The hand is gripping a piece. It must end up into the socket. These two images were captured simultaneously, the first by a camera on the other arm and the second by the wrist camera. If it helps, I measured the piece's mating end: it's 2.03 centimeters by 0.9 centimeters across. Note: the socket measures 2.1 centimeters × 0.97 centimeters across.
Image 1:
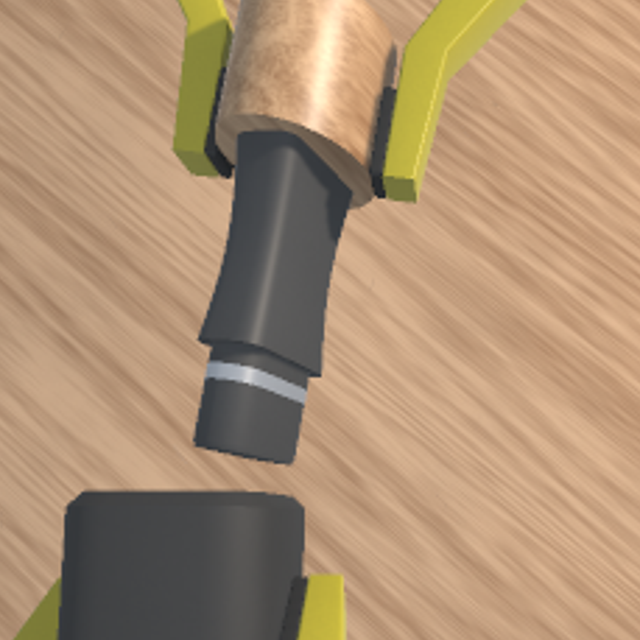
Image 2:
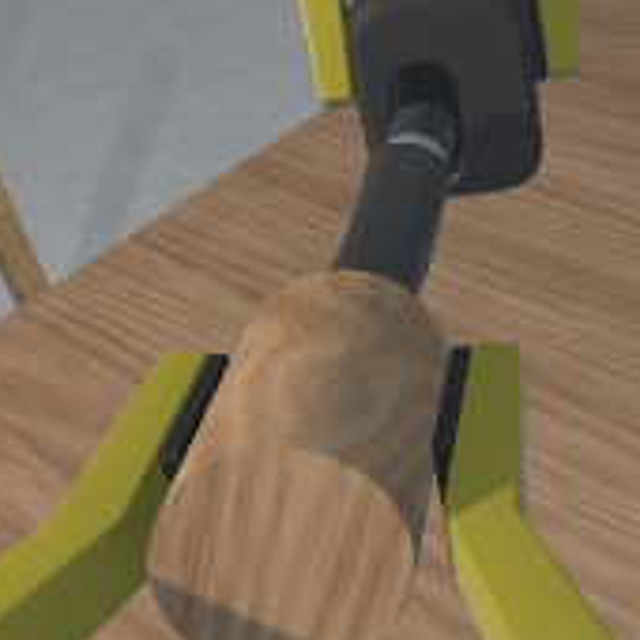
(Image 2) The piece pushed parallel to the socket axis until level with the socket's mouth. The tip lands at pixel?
(419, 138)

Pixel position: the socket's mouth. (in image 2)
(429, 125)

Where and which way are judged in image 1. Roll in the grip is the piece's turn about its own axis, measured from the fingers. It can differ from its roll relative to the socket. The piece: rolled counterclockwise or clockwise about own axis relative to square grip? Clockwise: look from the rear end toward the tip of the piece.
Clockwise

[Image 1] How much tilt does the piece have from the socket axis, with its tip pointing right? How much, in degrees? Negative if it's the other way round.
-8

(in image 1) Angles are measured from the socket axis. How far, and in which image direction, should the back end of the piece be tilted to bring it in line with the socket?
8° to the left

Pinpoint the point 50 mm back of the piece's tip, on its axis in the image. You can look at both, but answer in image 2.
(337, 405)

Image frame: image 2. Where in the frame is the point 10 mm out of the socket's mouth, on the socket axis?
(428, 158)

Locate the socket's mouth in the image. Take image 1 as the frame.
(228, 494)

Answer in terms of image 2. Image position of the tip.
(418, 158)

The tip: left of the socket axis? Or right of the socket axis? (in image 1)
Right

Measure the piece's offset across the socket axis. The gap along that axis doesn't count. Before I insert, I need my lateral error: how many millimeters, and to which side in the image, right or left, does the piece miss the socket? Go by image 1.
2.3 mm, right

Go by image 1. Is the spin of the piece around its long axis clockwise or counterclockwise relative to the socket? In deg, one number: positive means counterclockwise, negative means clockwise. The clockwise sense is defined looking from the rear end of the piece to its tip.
-19

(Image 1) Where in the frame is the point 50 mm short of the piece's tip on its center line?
(301, 149)

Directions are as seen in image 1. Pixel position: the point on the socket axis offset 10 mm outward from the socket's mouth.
(230, 427)

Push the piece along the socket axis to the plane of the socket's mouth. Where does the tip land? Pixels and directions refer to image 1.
(244, 495)

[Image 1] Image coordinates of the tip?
(245, 456)

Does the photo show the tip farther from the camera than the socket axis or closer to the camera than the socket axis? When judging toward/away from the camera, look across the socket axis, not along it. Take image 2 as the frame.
Farther

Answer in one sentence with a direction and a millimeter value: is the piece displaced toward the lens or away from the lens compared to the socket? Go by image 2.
It is displaced 2.5 mm away from the lens.

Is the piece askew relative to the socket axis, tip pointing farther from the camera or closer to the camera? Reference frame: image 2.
Closer

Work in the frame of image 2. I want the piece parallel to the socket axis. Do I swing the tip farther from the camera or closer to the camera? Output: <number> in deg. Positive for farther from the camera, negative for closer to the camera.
2
